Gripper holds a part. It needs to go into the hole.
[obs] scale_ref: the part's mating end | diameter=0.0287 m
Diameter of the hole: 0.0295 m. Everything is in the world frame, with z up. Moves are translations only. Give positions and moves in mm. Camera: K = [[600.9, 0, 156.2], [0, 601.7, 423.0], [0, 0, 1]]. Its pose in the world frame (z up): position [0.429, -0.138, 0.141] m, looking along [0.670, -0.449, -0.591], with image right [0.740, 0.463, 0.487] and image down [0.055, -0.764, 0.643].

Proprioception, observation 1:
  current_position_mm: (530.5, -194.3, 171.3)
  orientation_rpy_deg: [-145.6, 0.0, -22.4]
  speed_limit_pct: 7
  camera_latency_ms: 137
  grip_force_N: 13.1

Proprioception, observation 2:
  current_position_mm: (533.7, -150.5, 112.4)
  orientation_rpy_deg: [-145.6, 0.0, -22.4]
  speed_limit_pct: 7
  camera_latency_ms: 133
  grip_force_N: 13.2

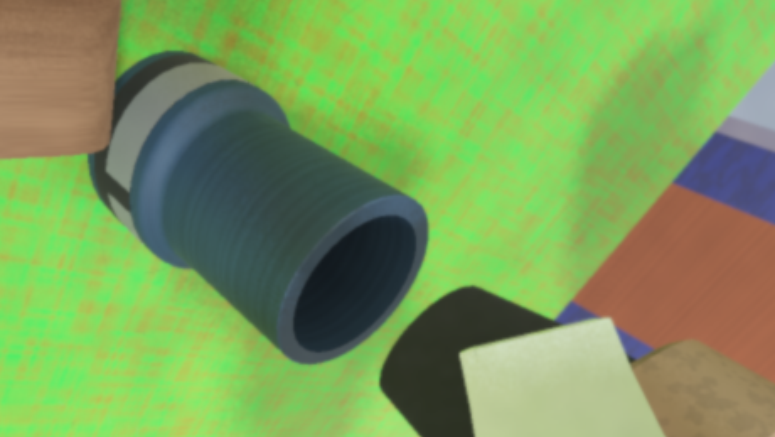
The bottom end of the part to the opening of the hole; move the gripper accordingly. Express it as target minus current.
(-0.1, -0.2, -19.2)
